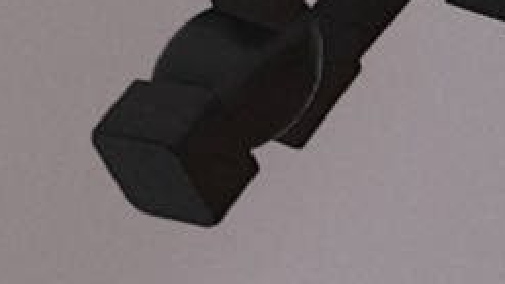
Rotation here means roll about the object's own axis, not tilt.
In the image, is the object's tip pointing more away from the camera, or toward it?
Toward
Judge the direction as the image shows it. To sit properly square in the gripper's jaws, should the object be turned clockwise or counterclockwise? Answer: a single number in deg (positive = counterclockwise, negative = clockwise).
-20
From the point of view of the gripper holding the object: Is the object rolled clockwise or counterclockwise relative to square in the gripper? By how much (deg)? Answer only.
20 degrees clockwise
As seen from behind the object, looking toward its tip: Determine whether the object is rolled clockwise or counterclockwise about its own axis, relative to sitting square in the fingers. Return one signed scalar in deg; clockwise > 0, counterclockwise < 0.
20
